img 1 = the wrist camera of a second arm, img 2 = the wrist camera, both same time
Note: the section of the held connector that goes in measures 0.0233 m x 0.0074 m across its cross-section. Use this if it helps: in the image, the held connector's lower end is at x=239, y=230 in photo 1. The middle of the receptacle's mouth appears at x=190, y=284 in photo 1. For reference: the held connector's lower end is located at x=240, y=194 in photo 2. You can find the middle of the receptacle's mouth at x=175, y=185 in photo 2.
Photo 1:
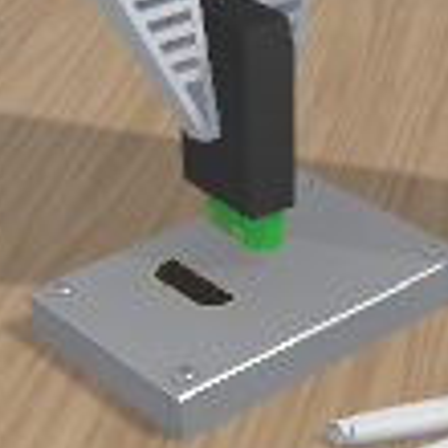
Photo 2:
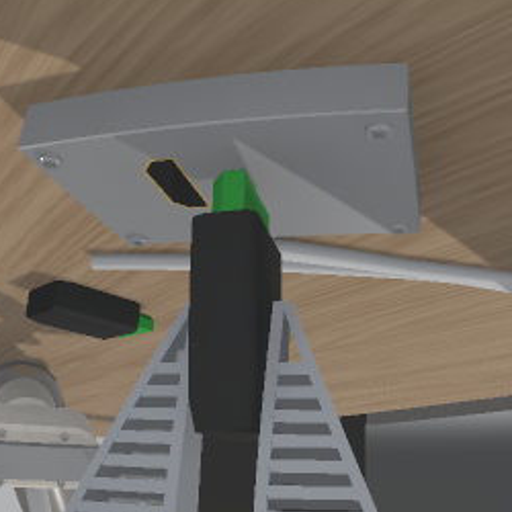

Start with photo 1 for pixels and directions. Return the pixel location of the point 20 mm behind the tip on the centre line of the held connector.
x=237, y=145

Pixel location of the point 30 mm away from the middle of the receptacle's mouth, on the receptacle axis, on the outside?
x=174, y=158

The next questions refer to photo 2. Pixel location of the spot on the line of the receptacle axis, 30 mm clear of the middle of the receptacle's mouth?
x=160, y=315

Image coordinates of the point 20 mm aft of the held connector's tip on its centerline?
x=239, y=285

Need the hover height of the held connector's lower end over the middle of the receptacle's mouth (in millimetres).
5.3

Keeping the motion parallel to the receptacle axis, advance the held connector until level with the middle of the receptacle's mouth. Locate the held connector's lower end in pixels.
x=243, y=172

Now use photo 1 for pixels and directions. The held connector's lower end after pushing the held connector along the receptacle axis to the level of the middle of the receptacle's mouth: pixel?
x=241, y=251

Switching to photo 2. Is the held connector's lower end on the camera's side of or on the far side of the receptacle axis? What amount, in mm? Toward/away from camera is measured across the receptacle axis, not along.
9.7 mm to the camera's side

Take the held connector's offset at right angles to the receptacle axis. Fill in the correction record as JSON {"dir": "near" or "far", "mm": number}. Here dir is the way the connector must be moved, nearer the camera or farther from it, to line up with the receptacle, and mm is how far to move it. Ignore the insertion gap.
{"dir": "far", "mm": 9.7}

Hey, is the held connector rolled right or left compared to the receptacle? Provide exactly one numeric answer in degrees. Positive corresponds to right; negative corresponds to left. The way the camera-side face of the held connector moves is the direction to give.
3

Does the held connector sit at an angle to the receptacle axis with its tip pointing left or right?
Left

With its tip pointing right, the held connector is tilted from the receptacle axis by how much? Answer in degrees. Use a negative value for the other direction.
-4

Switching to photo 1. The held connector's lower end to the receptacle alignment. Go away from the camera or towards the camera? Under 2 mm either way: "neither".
Towards

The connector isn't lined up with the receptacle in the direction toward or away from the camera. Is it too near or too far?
Too far

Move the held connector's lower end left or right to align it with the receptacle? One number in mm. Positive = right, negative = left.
-12.2
